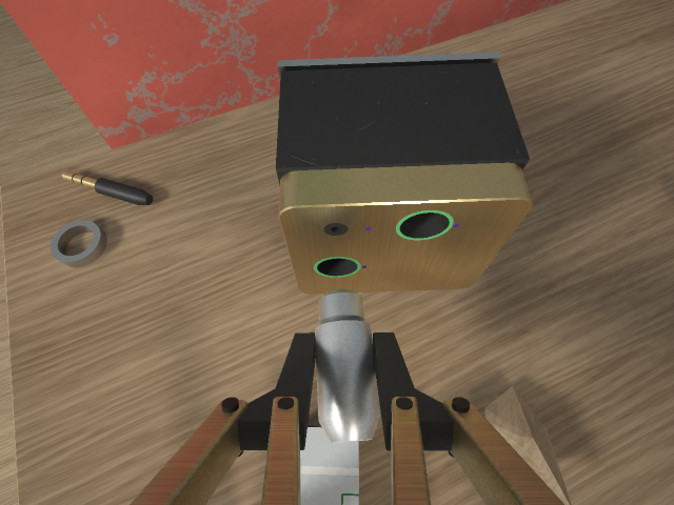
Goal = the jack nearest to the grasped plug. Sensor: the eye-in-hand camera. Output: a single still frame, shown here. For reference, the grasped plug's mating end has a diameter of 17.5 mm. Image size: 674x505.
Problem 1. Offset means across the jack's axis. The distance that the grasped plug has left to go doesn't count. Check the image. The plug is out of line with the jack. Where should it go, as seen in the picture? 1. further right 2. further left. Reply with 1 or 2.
2
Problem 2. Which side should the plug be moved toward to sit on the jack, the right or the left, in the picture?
left
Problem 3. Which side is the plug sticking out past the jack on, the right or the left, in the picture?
right
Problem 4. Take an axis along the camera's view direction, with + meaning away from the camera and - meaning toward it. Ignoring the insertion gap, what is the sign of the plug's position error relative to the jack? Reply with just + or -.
-
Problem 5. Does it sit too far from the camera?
No.
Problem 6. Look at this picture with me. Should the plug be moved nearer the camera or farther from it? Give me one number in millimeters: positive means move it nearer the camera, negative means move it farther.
-10.7 mm
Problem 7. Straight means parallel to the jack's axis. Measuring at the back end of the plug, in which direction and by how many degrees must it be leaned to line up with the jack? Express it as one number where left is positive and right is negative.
+2°
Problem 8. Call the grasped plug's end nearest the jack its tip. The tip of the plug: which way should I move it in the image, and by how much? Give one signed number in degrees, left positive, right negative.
-2°
